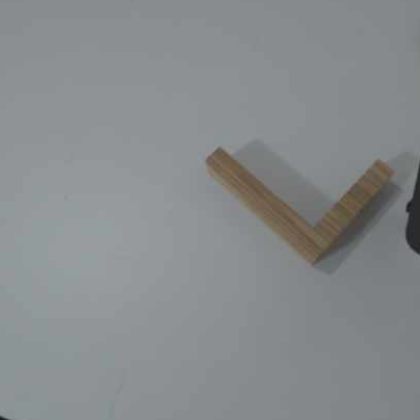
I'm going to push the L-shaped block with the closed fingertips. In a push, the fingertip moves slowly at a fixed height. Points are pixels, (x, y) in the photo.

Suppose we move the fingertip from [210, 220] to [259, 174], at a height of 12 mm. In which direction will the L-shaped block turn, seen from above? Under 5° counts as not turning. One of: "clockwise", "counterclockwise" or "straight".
clockwise
